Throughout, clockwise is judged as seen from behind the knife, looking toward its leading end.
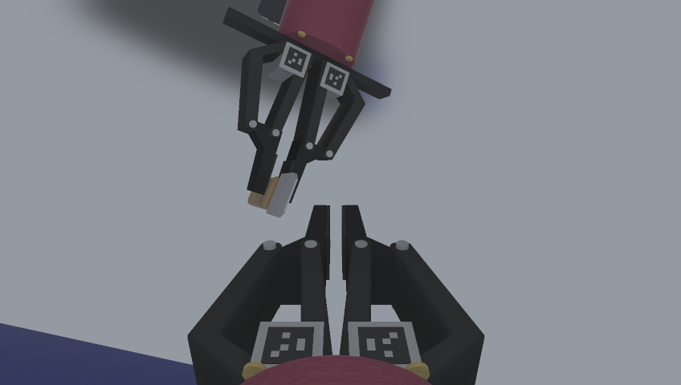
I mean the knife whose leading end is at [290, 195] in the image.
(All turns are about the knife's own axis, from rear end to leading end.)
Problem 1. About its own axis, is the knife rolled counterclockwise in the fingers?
yes

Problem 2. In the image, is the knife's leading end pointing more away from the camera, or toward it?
toward
